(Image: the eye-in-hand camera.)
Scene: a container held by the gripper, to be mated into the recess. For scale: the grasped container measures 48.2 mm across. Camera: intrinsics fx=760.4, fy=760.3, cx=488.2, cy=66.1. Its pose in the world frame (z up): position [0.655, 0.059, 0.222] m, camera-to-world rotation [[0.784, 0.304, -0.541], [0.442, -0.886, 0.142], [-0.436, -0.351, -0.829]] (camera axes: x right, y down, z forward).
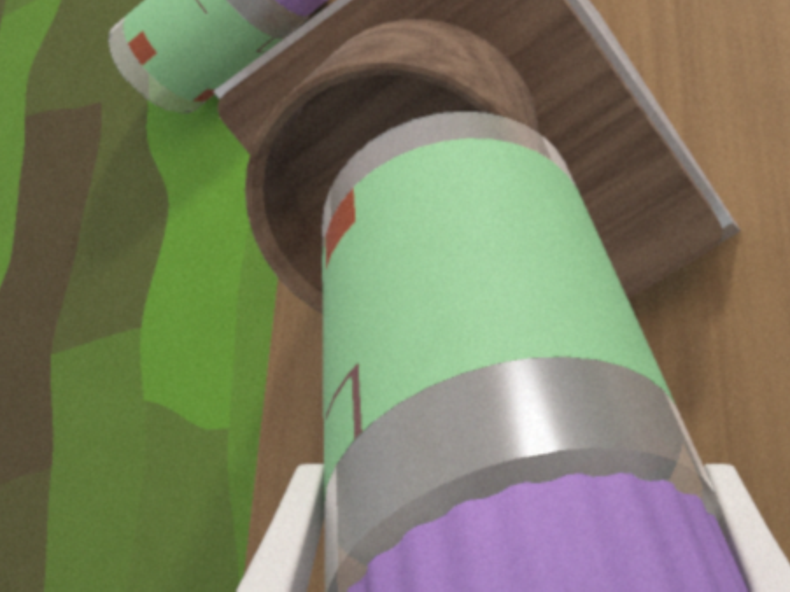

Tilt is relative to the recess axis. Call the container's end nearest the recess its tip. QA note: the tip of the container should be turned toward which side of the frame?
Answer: Right
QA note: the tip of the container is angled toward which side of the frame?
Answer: Left
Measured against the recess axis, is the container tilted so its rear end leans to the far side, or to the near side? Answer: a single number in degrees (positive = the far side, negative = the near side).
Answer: 11
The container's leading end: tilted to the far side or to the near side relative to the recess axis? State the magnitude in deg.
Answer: 11 degrees to the near side
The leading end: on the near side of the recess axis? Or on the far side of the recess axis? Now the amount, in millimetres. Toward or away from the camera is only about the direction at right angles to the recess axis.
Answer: 7.0 mm to the near side
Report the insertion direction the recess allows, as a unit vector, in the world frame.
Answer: [-0.55, 0.38, -0.74]
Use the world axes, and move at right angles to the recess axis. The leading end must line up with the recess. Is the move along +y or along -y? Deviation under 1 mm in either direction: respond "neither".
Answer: -y
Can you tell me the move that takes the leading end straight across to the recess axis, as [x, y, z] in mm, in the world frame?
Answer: [-10.3, -7.9, 3.6]
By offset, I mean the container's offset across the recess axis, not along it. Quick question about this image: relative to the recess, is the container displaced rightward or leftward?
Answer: It's displaced rightward.
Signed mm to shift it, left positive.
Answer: 11.6 mm
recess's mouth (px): (390, 204)
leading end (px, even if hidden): (449, 210)
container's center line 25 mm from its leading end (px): (471, 309)
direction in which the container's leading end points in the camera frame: [-0.19, -0.50, 0.85]
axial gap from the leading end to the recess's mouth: 8.1 mm
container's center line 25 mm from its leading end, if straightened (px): (433, 277)
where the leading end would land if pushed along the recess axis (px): (454, 193)
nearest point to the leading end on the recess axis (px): (383, 222)
